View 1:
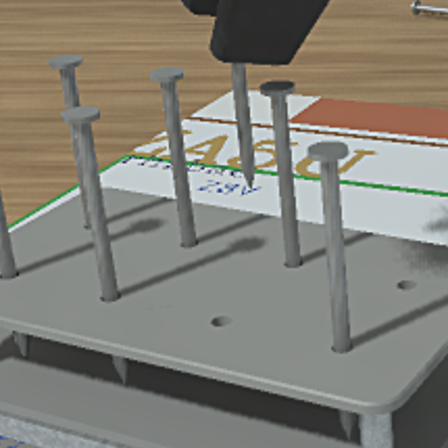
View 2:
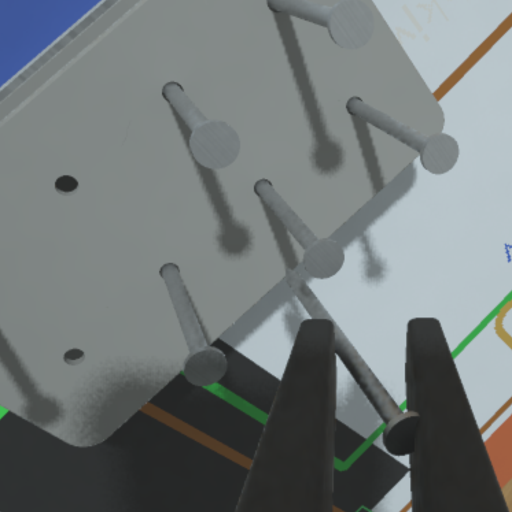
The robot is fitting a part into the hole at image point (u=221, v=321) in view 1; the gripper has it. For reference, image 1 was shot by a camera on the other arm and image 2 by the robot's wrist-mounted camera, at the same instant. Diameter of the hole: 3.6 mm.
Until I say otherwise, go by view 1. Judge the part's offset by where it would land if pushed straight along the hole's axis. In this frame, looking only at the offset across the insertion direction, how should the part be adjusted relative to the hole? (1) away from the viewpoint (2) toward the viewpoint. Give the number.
2
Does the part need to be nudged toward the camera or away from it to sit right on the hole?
Toward it
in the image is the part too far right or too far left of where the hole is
too far right
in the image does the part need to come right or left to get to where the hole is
left
